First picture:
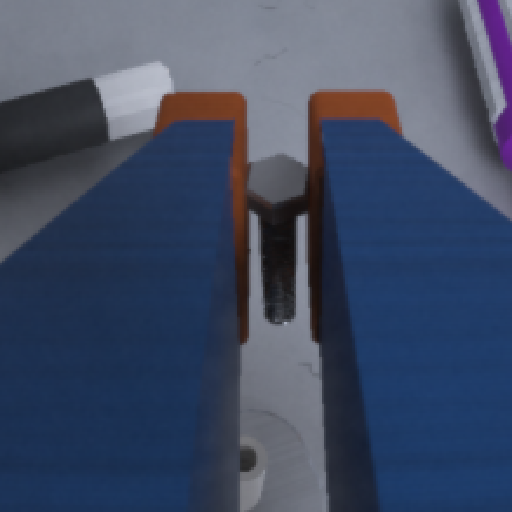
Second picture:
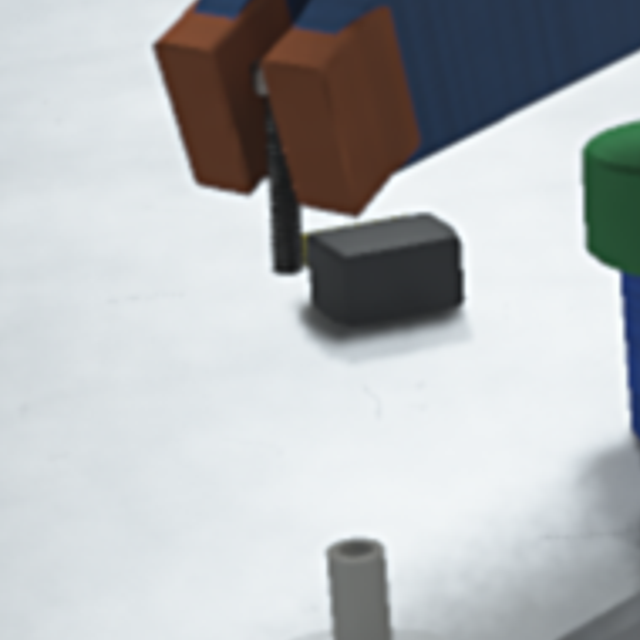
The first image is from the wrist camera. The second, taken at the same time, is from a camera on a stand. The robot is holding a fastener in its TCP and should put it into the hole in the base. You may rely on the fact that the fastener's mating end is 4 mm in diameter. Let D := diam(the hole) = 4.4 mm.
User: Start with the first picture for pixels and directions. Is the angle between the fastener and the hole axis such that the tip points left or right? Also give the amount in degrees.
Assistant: Right, 5.4 degrees
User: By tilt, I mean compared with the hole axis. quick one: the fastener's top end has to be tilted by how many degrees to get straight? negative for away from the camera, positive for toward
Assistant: +1.9°
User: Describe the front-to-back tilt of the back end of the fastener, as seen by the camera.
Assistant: Leaning away from the camera
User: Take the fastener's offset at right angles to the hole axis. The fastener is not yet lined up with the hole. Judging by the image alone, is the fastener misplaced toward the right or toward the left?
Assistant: Toward the right
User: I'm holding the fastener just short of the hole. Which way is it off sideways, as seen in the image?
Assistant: Right.
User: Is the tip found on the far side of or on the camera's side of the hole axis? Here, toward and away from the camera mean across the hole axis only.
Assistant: Far side
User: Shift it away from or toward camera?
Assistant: Toward
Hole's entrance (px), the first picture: (242, 458)
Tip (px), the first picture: (279, 312)
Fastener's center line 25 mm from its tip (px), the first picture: (277, 179)
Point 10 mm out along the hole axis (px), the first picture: (245, 435)
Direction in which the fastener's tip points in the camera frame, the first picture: [-0.06, 0.57, 0.82]
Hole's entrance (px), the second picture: (355, 549)
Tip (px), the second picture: (287, 270)
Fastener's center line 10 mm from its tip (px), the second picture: (284, 189)
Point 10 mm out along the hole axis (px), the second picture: (349, 474)
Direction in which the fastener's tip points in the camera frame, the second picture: [0.04, 0.91, 0.41]
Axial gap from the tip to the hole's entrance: 37.2 mm
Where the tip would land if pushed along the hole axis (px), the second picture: (313, 562)
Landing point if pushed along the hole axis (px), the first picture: (260, 425)
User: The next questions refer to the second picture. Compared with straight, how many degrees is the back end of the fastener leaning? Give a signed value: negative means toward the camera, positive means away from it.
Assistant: -5.1°
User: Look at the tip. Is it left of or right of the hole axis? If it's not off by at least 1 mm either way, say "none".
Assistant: Left
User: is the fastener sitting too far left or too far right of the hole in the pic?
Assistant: too far left
